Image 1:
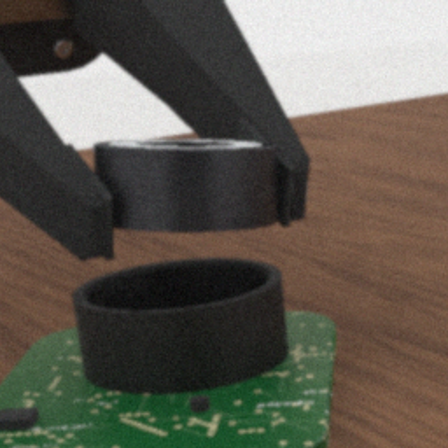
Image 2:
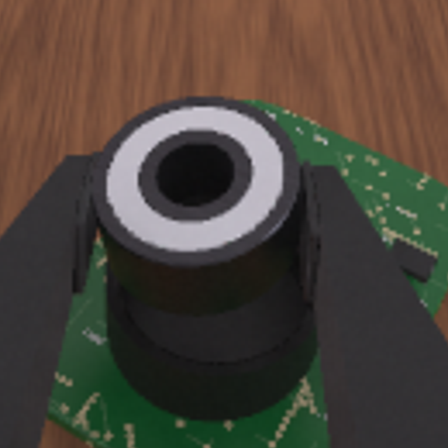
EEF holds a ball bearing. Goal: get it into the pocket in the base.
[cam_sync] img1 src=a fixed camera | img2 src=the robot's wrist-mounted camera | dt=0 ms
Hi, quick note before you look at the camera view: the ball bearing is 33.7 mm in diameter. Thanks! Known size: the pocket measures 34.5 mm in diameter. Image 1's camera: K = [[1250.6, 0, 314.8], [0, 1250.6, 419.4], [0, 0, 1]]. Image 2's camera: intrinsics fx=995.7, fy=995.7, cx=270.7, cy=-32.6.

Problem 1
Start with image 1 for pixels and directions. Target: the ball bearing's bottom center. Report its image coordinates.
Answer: x=186, y=221
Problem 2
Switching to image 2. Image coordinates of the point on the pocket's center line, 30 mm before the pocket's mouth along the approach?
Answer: x=227, y=157
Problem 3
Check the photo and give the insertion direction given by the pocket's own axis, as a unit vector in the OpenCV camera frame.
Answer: [-0.08, 0.78, 0.62]
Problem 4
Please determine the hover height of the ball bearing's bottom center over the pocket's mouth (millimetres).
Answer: 11 mm
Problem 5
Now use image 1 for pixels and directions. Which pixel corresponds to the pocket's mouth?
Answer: x=177, y=283
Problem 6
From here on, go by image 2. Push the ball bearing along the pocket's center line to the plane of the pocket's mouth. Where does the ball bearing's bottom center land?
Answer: x=201, y=265
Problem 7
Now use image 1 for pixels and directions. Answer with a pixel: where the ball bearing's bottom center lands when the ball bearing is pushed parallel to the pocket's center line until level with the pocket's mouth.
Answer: x=193, y=281
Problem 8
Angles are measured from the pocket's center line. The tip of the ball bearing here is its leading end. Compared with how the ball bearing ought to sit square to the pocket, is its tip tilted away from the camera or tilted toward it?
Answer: Toward it
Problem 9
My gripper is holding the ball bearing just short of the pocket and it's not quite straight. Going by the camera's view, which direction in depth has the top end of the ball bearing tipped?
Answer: Away from the camera
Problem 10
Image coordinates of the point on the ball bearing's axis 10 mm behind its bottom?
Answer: x=185, y=167
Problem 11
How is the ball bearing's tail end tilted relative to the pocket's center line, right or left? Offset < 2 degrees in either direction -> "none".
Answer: Right
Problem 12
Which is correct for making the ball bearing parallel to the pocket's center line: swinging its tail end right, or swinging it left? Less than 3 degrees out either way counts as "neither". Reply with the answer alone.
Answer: Left
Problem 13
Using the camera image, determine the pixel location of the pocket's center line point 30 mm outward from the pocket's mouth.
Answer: x=157, y=122
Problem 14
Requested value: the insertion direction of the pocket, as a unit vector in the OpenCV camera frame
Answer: [0.08, 0.93, 0.35]
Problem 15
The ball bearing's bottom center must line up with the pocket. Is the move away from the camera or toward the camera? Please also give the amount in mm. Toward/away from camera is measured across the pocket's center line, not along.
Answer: 0 mm
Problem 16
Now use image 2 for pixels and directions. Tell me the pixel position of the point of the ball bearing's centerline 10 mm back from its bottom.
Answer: x=197, y=189
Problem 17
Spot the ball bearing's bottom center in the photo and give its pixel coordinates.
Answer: x=203, y=225
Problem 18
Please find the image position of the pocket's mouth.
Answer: x=218, y=268
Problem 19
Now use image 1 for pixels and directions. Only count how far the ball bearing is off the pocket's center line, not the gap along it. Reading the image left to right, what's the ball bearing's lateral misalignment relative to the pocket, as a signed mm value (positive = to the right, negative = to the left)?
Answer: +3 mm
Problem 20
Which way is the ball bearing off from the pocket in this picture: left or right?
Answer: right
